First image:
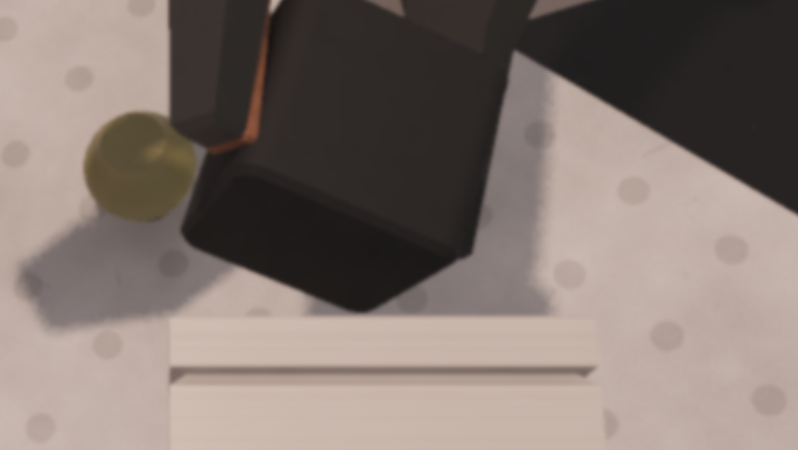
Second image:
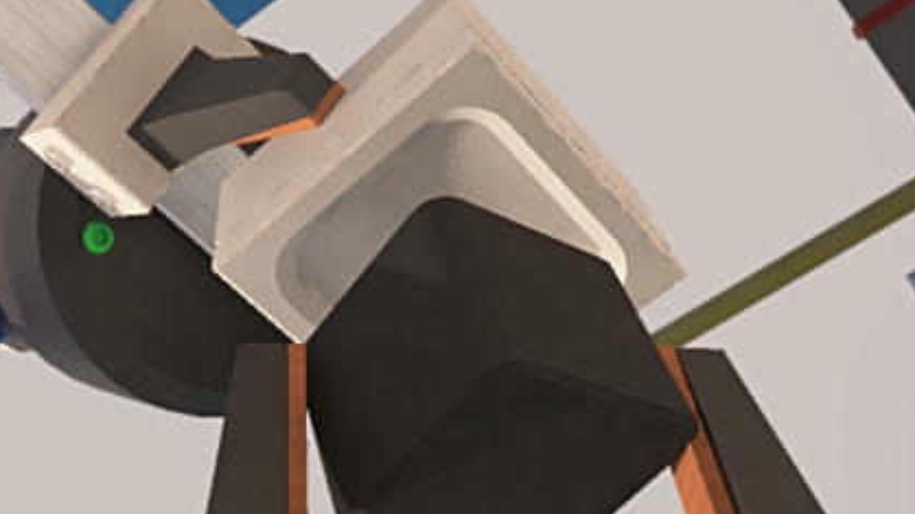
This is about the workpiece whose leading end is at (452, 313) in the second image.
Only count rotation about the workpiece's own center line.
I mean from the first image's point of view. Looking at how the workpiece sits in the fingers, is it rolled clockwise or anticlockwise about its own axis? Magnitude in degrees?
anticlockwise, 32.0°
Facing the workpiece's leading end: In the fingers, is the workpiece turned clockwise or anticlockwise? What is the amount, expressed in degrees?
anticlockwise, 32.0°
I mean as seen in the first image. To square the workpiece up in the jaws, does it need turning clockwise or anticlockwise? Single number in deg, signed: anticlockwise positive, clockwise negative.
-32.0
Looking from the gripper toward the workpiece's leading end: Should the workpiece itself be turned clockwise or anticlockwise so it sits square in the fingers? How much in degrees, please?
anticlockwise, 32.0°
